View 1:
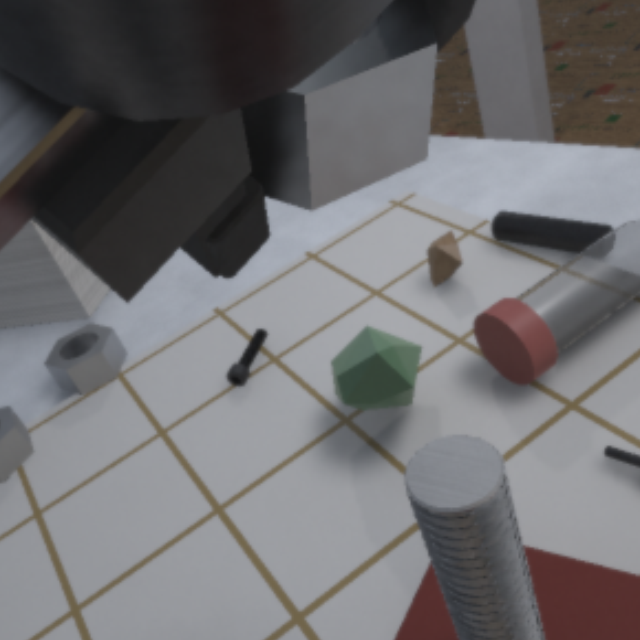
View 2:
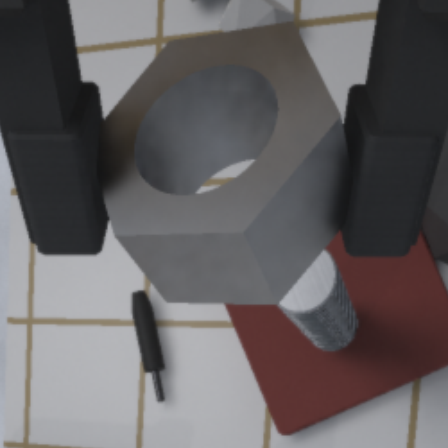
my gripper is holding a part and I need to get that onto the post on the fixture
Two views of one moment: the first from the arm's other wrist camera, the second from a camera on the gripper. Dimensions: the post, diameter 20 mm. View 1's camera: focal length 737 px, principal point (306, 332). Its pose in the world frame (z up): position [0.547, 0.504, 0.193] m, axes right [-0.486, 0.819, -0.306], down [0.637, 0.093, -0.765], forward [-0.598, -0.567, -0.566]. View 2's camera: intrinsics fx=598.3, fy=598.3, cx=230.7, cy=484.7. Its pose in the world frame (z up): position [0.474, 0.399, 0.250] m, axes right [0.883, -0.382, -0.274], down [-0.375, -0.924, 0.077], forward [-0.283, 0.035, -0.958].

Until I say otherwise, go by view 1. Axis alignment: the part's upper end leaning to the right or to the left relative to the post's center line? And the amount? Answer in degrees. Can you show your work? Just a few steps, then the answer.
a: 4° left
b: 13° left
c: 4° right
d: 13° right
Lower end at (307, 128)
10 mm back along its center line: (303, 65)
If it were straight, that would be at (285, 61)
The difference has a component of 16.7 px to the right
At about 7.41 px/mm, that's 16.7 / 7.41 = 2.3 mm
Its upper end leans asin(2.3 / 10) = 13° that way, so its lower end points to the left
Answer: d
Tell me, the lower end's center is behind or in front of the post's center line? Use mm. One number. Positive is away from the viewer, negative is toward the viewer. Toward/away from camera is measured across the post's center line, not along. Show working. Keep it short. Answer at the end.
View 1: lower end at (307, 128), post at (452, 469)
View 2: lower end at (242, 214), post at (301, 277)
Let g be the gap along the axis, d the offset away from view 1's camera, and s the offset to the right in view 1
s ≈ -6.1 mm
In view 1 it looks 51.6 mm out along the axis: 0.67 g + 0.74 d + 0.02 s = 51.6
In view 2 it looks -2.5 mm across the axis (right is positive): -0.89 d - 0.45 s = -2.5
Solving: g = 70.7 mm, d = 5.9 mm
Answer: 5.9
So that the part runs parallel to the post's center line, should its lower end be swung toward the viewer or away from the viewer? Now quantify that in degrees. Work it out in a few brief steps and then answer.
If it were straight, the part would be seen about 70° from end-on
It's seen about 56° from end-on
Its upper end leans 70 - 56 = 14° toward the viewer, so its lower end points away from the viewer
Answer: toward, 14°
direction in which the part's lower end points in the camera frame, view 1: [0.05, 0.64, 0.76]
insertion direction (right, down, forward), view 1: [0.31, 0.77, 0.57]
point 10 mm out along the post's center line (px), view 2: (294, 267)
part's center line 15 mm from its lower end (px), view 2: (208, 140)
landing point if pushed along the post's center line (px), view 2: (309, 307)
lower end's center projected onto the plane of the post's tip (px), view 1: (416, 457)
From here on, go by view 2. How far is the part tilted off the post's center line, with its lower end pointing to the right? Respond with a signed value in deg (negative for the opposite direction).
4
